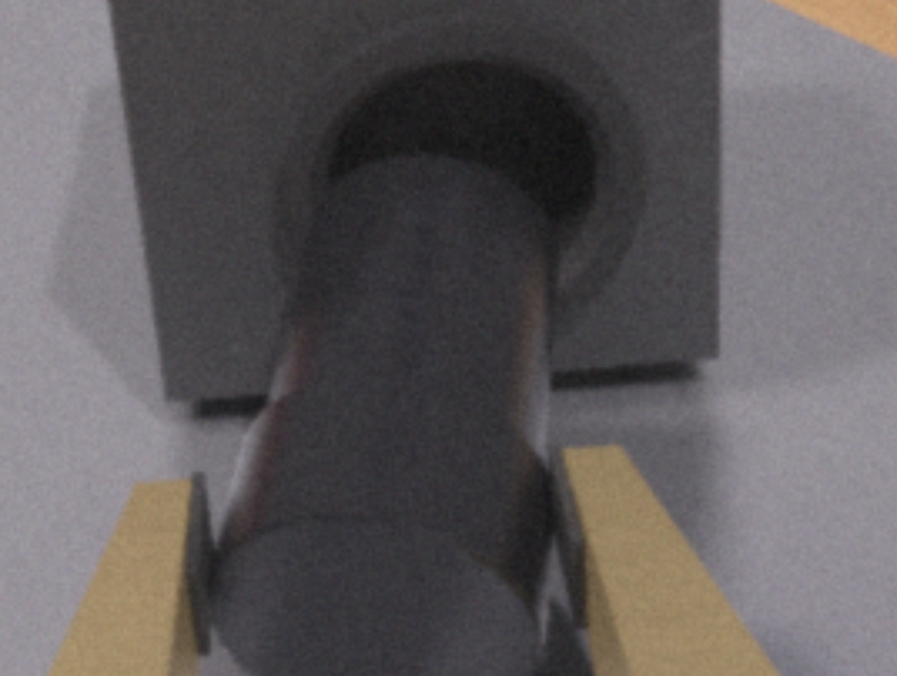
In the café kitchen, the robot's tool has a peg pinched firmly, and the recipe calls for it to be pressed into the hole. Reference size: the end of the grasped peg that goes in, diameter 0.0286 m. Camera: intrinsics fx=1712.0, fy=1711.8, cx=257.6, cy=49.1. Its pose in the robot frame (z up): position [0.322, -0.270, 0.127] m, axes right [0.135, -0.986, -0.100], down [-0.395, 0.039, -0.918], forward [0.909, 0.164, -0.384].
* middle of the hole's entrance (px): (463, 192)
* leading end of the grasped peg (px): (433, 251)
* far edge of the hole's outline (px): (485, 308)
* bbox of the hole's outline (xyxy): [326, 67, 599, 310]
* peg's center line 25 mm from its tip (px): (407, 412)
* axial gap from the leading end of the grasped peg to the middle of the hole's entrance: 4.3 mm
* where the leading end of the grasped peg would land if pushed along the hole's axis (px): (430, 233)

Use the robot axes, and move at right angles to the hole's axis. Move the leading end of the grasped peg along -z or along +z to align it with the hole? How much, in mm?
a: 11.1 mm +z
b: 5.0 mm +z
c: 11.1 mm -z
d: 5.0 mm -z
b

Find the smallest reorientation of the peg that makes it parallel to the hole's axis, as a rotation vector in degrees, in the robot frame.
[-2, 12, 12]

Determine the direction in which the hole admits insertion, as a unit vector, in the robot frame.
[0.99, 0.13, 0.00]

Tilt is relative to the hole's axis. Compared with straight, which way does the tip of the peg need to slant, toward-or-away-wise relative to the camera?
Away from the camera

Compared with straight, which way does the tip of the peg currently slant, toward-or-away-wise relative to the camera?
Toward the camera

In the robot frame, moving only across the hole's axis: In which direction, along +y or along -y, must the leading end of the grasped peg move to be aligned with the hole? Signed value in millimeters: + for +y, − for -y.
-4.0

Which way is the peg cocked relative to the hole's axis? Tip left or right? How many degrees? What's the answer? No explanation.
13° right

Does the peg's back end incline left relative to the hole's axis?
yes

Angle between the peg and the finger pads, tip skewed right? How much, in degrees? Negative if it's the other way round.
12

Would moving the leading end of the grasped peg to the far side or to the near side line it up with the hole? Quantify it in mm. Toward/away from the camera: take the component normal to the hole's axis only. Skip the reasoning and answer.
4.5 mm to the near side
